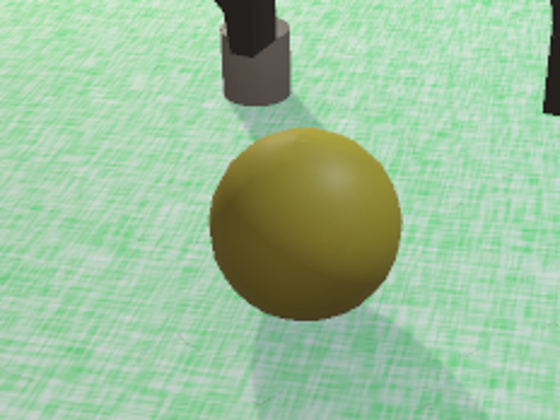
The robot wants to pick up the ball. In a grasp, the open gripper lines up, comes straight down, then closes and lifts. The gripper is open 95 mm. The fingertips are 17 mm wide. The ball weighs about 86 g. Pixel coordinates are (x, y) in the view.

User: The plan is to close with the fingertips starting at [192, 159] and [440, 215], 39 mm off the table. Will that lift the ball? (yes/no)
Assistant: yes
